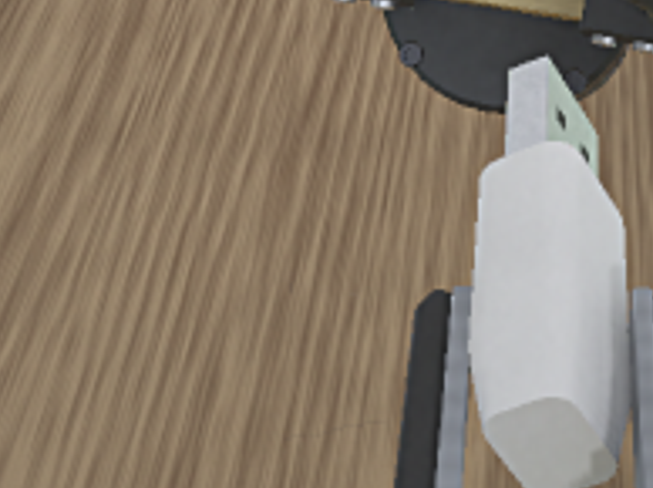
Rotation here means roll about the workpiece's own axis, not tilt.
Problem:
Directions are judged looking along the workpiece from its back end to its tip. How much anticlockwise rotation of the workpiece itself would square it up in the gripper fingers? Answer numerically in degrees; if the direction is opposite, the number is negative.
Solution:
-28
